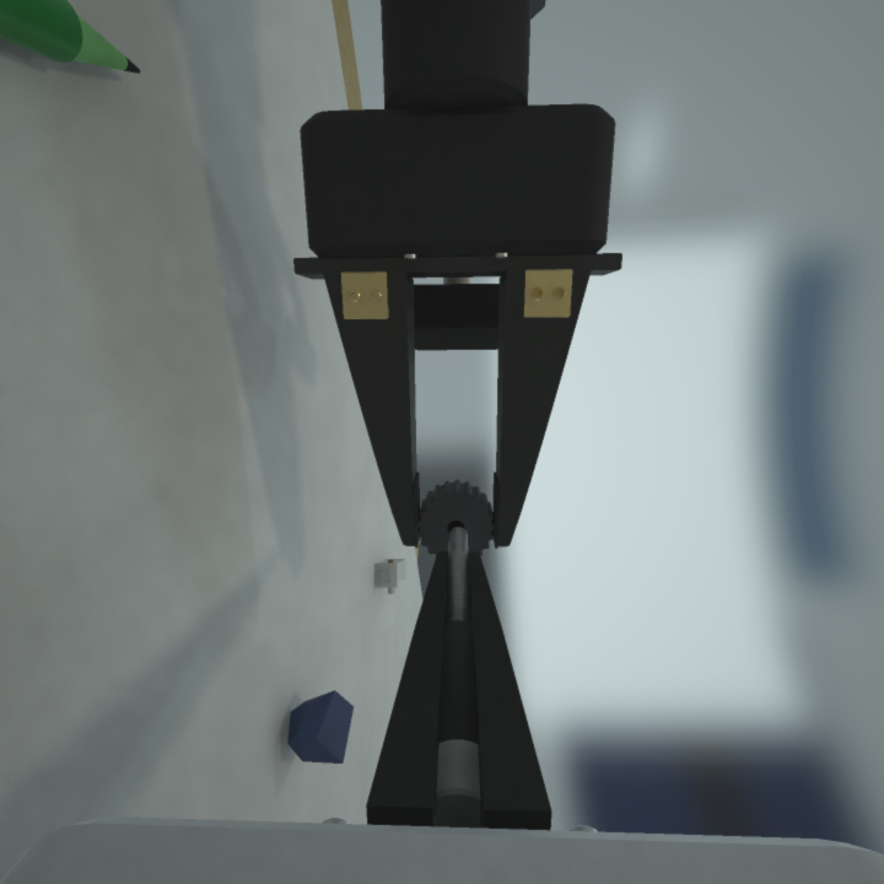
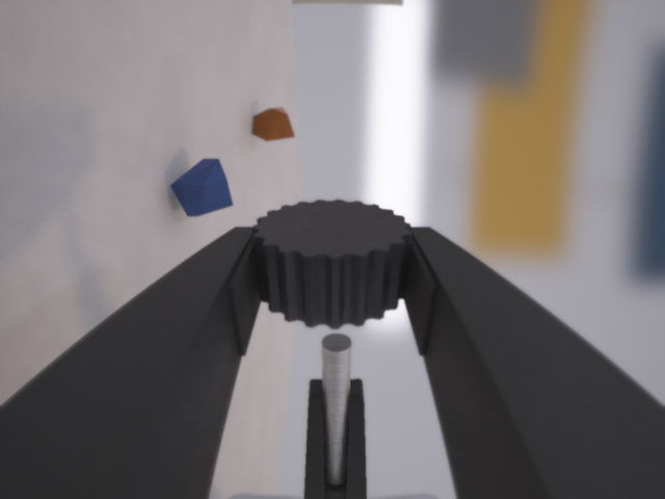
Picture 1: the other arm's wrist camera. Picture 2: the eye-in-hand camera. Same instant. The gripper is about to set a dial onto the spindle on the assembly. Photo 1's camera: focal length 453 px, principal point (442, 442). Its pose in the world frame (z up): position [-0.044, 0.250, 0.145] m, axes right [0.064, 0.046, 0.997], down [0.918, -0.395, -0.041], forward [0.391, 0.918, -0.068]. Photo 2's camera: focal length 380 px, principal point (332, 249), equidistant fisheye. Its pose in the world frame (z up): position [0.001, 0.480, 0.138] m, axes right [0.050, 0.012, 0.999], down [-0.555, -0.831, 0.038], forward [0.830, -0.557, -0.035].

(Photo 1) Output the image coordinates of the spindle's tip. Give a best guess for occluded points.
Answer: (458, 535)

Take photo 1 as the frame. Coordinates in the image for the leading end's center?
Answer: (455, 528)

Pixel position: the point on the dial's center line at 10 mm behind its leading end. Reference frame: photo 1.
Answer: (456, 519)

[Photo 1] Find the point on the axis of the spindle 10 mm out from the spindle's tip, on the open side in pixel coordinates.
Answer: (458, 525)

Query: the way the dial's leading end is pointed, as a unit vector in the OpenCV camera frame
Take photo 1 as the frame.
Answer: [-0.04, 0.25, -0.97]

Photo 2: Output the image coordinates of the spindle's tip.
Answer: (336, 342)

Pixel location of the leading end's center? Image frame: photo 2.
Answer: (332, 285)

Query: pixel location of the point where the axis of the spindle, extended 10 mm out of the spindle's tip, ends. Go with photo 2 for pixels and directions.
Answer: (336, 309)

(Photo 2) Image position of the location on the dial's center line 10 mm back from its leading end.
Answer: (332, 247)

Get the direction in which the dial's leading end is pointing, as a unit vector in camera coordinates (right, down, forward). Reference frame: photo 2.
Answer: [0.00, 0.91, 0.42]

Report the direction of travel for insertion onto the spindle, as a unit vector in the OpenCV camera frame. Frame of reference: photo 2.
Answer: [0.00, 0.91, 0.42]

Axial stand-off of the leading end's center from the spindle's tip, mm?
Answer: 14.6 mm

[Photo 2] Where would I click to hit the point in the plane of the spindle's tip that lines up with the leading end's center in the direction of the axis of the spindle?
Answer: (332, 333)

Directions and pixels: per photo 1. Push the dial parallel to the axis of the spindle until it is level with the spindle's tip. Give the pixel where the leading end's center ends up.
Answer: (455, 543)

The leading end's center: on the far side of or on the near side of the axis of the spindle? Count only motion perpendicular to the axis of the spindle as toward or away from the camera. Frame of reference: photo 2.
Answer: far side

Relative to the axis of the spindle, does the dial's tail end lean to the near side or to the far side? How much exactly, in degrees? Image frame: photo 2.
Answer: 0°

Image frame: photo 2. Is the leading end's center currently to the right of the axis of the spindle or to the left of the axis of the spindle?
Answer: left

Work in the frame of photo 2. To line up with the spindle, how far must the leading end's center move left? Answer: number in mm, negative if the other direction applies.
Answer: -1.2

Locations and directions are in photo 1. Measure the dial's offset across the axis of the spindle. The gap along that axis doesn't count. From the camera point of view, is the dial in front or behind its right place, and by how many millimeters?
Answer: Behind, 3.7 mm

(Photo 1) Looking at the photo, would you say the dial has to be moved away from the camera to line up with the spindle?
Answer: No
